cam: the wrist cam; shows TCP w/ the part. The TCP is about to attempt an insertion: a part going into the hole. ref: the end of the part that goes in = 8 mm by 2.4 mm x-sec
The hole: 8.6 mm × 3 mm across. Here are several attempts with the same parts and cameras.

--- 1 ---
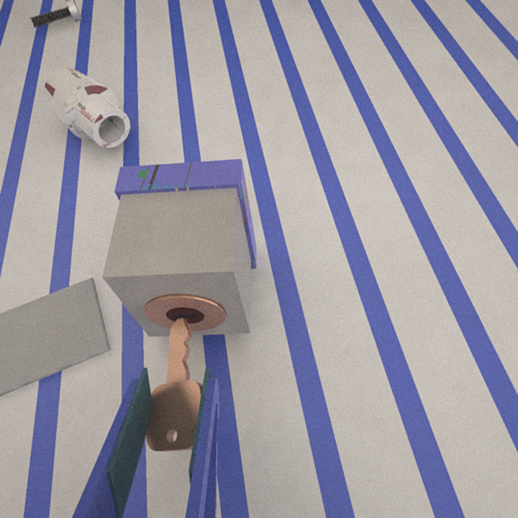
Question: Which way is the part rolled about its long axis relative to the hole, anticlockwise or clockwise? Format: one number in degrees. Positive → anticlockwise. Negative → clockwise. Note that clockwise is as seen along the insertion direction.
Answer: 22
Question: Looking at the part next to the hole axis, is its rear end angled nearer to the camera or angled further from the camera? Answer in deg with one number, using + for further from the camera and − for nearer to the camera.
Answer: 4
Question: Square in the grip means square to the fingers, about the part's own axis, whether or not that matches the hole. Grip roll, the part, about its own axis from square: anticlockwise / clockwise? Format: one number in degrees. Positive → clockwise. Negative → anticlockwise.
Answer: -28
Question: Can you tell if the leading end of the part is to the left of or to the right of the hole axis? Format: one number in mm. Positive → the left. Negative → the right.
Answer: 1.0

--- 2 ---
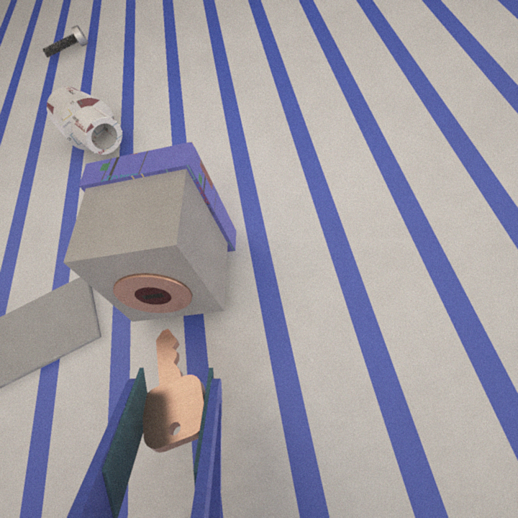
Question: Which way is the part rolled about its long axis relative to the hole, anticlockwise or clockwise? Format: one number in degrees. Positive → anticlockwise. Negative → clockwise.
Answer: 2
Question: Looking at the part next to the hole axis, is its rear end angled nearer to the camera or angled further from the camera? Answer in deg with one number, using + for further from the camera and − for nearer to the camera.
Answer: -16
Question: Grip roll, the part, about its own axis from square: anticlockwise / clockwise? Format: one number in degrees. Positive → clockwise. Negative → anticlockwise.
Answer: -18
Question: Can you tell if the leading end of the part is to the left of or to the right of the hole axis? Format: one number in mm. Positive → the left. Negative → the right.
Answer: -6.8

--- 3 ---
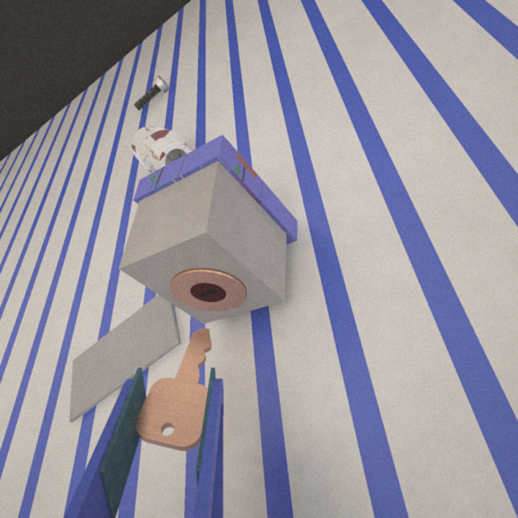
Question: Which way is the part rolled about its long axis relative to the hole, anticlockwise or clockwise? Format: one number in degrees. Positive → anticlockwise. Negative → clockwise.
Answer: -34
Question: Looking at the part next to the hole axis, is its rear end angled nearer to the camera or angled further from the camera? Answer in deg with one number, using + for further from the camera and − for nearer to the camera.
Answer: -7
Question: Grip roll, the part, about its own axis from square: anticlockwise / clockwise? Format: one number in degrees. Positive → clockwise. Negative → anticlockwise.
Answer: 1
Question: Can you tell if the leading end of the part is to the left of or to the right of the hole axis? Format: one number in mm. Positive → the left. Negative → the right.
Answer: -1.4

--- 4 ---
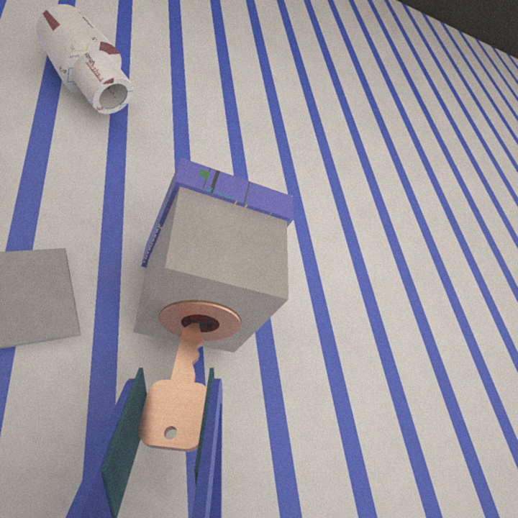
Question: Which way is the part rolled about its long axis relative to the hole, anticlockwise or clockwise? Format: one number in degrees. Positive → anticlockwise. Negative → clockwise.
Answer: 24
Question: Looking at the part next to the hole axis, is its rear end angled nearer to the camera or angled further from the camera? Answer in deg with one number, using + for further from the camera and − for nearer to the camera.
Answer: -1
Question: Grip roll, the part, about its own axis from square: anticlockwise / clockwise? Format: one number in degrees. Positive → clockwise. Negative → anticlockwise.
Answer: 0
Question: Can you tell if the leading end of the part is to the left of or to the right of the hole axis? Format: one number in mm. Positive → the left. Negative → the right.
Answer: 1.5

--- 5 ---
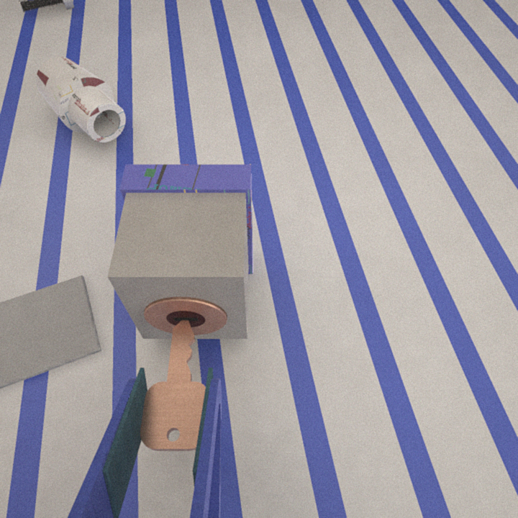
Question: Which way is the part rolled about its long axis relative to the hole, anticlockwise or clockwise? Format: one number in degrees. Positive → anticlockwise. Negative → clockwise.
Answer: 0
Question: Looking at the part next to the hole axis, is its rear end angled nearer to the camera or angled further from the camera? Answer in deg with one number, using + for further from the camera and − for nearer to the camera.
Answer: 0
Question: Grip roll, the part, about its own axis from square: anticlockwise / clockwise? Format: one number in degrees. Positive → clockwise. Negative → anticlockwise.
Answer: 0
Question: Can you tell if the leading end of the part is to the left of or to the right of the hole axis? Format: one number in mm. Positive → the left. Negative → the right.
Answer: 0.0

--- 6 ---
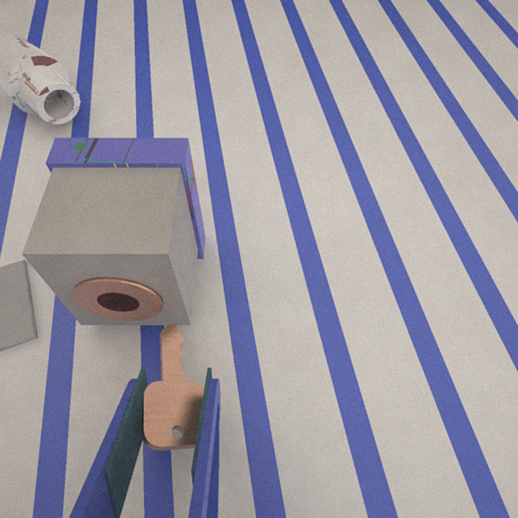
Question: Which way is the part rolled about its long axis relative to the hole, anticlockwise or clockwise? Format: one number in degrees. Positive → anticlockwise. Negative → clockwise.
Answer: -23
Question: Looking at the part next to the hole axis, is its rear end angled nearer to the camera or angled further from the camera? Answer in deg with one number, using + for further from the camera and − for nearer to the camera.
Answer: -8
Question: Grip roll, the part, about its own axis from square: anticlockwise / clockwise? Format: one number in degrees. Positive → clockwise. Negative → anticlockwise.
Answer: 22
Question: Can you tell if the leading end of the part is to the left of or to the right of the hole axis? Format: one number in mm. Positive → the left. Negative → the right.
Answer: -19.1

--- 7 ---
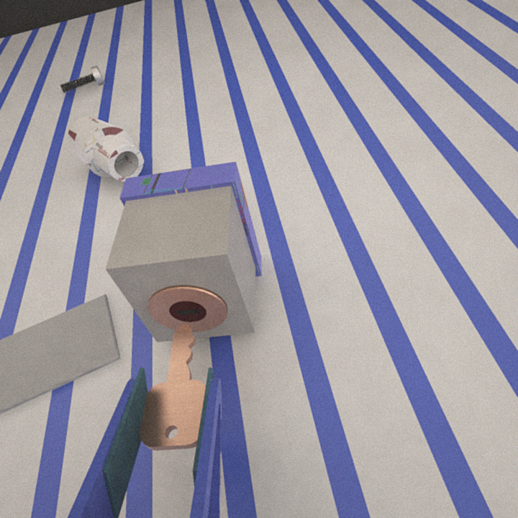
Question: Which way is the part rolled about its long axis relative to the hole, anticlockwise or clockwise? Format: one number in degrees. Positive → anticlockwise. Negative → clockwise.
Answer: 0
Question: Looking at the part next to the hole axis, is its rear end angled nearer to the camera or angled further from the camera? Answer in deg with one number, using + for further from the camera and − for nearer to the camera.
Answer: 0
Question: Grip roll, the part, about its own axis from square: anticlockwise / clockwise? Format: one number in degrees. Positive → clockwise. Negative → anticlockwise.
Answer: -10
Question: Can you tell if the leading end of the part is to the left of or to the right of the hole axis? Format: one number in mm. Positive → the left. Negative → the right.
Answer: -0.1

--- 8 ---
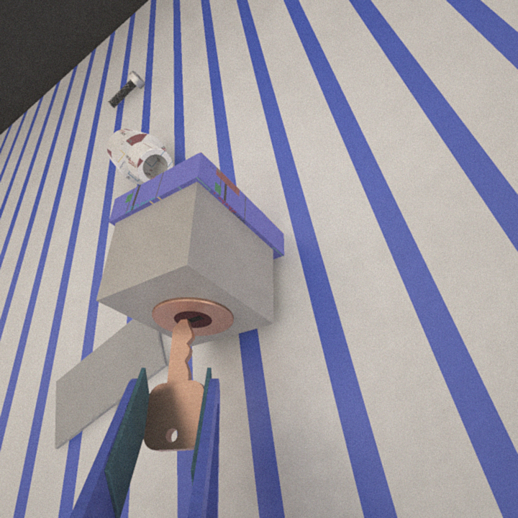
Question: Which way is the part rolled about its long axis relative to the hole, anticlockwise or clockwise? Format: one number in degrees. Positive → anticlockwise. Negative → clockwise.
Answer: -14
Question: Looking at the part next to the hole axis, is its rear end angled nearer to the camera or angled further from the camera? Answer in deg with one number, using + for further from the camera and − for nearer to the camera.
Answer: 3
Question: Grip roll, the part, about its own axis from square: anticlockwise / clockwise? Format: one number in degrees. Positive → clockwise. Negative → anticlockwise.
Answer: -19
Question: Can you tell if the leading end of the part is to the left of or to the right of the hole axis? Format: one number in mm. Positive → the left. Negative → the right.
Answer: 2.7
